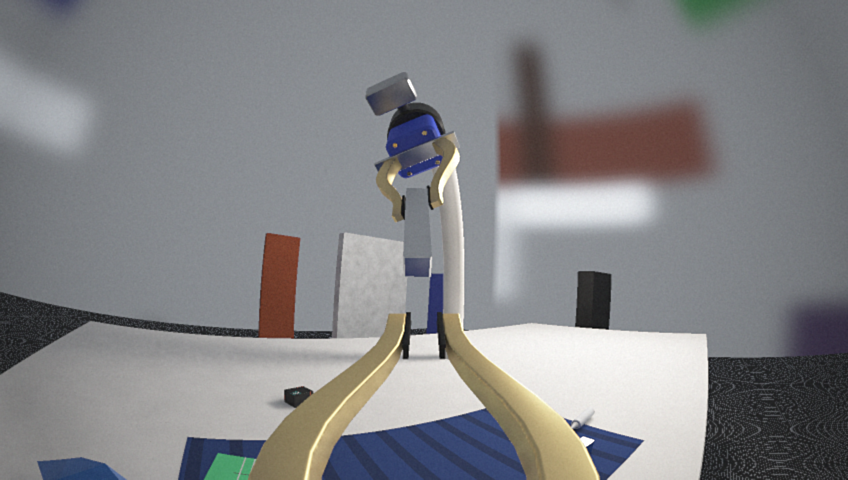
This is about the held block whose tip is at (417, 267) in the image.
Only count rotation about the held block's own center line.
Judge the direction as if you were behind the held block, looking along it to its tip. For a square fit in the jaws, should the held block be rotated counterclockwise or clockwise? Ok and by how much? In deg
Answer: clockwise, 24.8°

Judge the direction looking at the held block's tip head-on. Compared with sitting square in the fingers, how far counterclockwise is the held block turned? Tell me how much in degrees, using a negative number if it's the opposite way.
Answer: -24.8

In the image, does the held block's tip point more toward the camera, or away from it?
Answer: toward

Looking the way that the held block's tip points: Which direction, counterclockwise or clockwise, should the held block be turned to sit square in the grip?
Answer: clockwise
